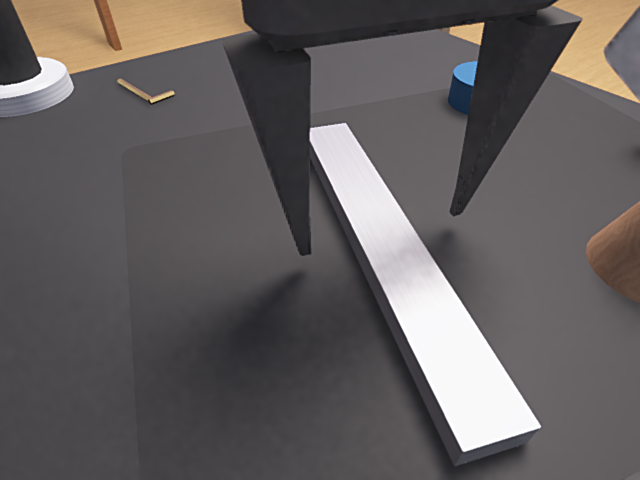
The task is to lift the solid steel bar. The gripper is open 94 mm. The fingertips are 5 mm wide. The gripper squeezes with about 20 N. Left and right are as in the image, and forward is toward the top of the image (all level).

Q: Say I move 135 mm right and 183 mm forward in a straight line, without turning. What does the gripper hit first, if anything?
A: The solid steel bar
